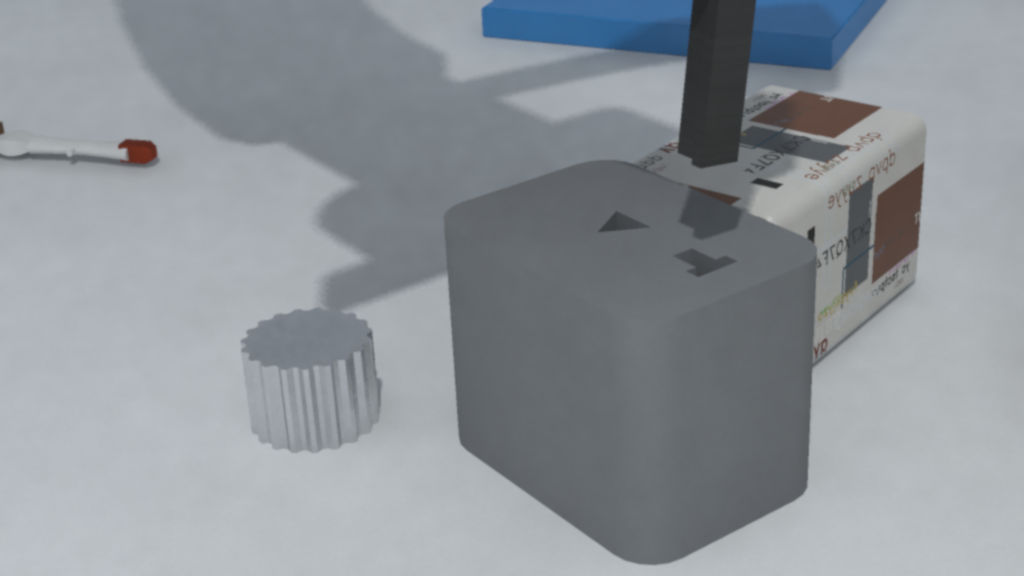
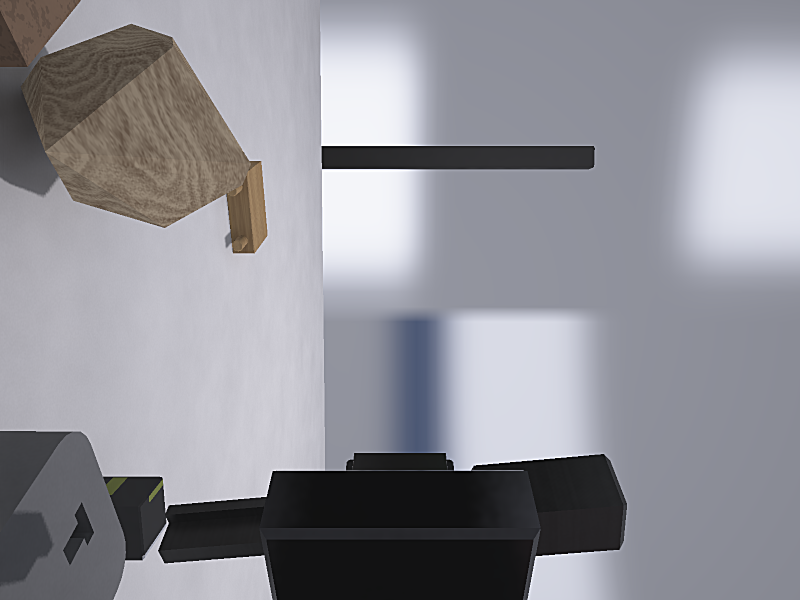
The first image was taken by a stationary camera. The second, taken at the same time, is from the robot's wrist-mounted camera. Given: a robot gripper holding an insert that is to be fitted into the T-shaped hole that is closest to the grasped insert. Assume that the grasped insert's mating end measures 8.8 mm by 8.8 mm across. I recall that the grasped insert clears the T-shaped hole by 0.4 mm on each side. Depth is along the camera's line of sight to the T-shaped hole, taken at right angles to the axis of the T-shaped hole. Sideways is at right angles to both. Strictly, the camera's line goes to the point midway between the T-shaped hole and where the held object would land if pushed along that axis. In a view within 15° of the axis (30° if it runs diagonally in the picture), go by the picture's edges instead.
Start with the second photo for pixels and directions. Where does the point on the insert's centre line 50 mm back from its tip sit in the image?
x=415, y=517
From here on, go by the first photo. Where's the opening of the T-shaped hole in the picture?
x=700, y=260
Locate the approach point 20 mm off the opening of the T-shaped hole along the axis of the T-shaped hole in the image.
x=700, y=157
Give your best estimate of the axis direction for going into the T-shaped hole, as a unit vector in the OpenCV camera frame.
[0.05, 0.90, 0.44]
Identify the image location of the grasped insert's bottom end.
x=702, y=158
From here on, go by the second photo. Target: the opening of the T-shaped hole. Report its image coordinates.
x=77, y=537
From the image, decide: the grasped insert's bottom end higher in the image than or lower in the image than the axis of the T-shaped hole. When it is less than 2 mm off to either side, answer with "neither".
neither
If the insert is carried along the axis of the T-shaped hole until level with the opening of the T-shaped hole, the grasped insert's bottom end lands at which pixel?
x=73, y=537
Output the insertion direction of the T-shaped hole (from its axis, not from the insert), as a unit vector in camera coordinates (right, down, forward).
[-1.00, 0.00, 0.00]
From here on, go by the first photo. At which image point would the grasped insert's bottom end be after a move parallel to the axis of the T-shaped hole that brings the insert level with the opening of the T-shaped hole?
x=701, y=256
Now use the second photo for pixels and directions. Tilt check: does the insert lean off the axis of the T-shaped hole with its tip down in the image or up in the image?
down
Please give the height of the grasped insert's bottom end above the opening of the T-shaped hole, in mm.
19.2 mm
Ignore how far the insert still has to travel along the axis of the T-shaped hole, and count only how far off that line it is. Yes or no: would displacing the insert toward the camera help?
No
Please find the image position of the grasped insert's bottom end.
x=168, y=537
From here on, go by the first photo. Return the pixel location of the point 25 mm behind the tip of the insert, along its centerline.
x=717, y=18
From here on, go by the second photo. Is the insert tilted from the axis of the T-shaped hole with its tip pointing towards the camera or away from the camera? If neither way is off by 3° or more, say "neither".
away
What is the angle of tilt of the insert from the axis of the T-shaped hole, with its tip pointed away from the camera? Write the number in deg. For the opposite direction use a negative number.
6.0
